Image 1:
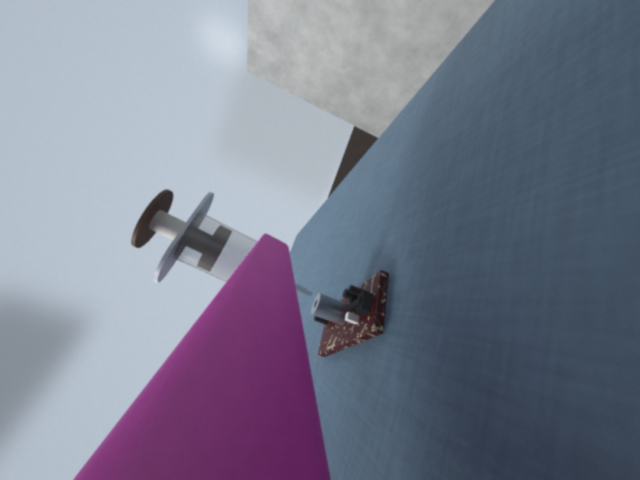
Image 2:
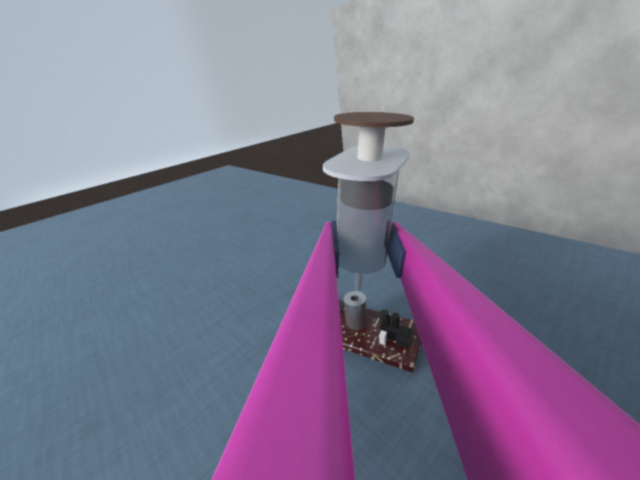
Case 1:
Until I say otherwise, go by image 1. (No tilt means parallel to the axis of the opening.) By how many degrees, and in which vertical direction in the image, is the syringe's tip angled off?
4.6° down
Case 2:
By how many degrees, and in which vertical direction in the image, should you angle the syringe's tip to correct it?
4.6° up
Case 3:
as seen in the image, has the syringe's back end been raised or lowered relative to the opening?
it's been raised.
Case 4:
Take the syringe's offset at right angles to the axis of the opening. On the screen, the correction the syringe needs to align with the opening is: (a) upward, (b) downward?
(b) downward
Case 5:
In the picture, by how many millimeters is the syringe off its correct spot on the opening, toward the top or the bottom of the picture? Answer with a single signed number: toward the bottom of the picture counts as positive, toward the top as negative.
-3.4 mm
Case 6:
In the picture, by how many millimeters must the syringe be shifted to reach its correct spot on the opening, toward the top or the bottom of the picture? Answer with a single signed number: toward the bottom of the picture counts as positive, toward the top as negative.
+3.4 mm
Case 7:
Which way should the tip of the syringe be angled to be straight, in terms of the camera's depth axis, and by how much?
Toward the camera, 5.9°
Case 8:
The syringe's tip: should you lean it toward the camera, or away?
toward
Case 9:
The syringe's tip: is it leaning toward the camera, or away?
away
